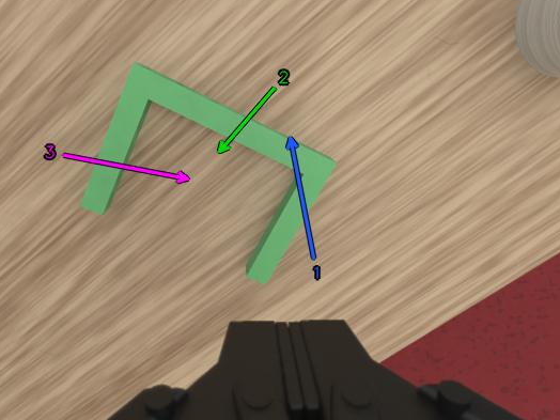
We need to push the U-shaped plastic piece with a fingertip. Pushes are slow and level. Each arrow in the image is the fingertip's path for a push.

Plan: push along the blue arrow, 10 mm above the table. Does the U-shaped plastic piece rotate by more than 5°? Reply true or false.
true
